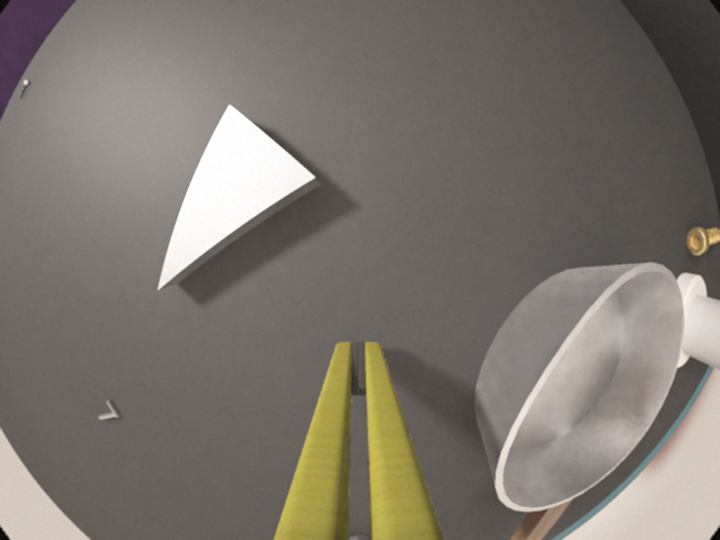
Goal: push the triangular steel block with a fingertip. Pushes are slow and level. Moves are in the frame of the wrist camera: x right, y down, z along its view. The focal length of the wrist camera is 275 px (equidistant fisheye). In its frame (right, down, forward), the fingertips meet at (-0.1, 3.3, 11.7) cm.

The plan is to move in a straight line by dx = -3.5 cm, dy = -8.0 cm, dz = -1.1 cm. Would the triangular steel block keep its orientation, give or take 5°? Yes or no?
No

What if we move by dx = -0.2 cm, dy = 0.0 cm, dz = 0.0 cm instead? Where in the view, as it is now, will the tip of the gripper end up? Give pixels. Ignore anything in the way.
(353, 345)

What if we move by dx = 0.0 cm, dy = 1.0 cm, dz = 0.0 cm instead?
(358, 367)

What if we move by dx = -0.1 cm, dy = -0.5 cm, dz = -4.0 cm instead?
(355, 367)

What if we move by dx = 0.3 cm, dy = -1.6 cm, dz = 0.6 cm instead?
(364, 307)

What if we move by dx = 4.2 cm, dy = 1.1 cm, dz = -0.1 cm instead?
(449, 365)

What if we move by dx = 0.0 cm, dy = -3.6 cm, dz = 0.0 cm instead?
(358, 263)
